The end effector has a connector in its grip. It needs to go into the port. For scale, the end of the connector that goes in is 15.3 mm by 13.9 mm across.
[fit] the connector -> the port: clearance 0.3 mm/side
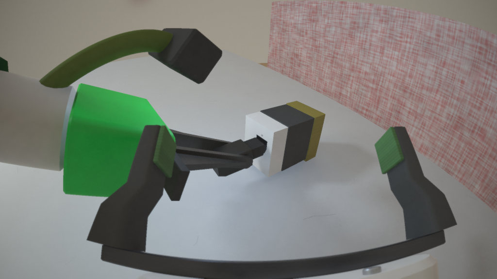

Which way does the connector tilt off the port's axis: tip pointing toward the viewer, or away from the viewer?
toward
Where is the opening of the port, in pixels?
x=261, y=144
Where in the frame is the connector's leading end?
x=260, y=146
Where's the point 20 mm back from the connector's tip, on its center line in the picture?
x=242, y=153
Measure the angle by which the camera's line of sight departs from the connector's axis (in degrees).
63°
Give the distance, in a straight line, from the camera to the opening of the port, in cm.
21.1 cm
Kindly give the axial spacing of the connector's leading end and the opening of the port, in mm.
1.2 mm
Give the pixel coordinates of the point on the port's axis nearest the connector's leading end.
x=260, y=144
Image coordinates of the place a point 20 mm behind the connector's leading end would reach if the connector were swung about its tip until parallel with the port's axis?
x=243, y=153
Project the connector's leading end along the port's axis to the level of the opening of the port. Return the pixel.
x=261, y=146
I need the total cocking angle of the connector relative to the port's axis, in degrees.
7°
